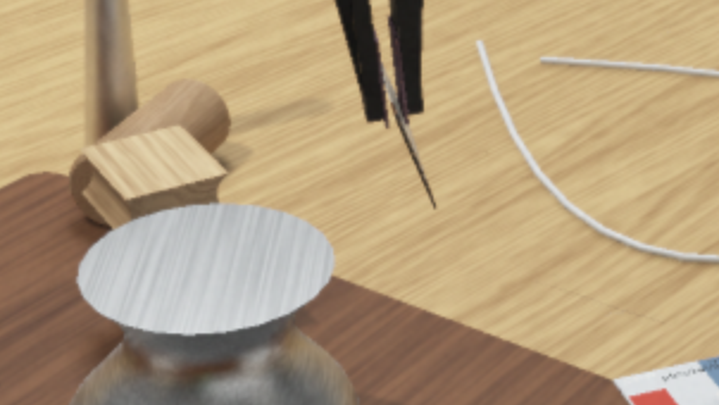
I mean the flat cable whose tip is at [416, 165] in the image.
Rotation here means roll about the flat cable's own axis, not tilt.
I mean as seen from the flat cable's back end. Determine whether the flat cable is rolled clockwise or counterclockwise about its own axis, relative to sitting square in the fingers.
Clockwise

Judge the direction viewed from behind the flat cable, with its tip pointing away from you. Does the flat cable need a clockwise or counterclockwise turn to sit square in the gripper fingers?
Counterclockwise

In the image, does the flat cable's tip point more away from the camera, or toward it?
Toward
